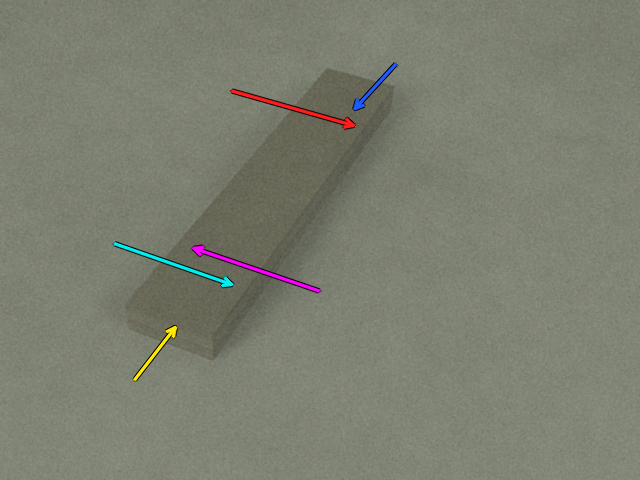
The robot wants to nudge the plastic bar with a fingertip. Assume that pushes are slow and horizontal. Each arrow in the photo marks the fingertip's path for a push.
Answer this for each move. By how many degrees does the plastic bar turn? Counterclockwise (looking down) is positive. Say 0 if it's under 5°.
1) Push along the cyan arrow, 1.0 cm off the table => 19
